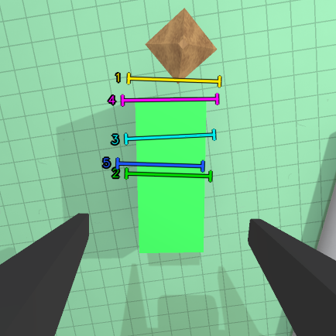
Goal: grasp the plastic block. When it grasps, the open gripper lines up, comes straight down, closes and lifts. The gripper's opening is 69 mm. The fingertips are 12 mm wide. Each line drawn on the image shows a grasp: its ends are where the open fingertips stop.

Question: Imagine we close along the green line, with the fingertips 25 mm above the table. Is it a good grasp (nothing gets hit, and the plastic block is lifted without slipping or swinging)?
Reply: Yes.
